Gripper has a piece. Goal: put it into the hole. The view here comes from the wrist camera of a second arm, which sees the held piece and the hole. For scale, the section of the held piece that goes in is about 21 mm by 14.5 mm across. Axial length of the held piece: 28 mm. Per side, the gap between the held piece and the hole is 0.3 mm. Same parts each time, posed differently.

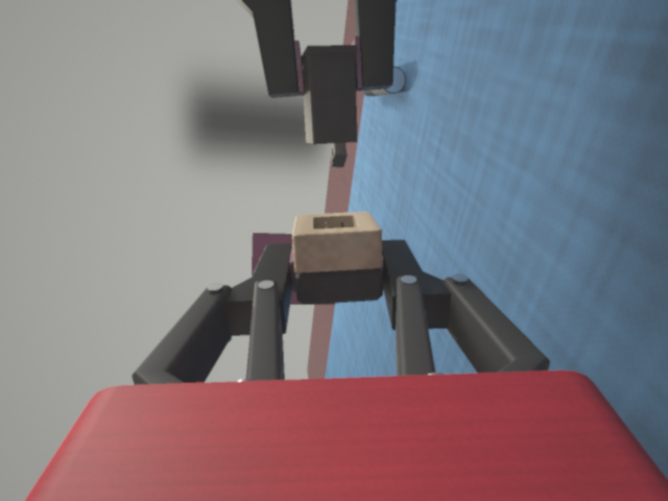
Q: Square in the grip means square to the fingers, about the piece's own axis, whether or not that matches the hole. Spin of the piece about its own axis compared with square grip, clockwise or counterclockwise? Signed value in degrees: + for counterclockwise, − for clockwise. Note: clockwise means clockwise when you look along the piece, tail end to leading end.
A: 7.3
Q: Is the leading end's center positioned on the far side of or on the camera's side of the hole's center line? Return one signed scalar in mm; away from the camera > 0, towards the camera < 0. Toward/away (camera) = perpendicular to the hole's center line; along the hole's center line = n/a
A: 3
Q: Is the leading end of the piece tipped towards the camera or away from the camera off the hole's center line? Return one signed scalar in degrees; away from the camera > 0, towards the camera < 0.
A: 0.0
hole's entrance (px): (334, 221)
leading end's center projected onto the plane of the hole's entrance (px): (334, 220)

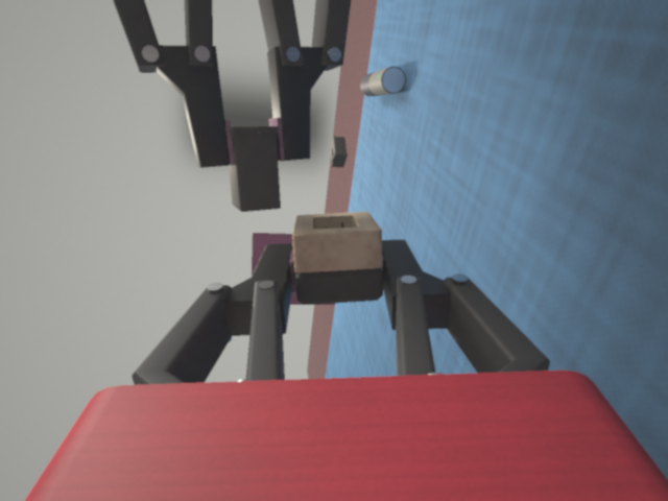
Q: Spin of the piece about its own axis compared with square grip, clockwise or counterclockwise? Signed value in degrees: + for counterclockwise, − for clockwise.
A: 0.0
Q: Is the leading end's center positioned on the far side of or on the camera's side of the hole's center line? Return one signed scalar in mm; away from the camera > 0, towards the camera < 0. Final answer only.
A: 15
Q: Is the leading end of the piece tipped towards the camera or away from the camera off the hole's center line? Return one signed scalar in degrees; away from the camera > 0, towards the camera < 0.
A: -0.8
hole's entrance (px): (334, 221)
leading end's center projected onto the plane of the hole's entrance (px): (256, 219)
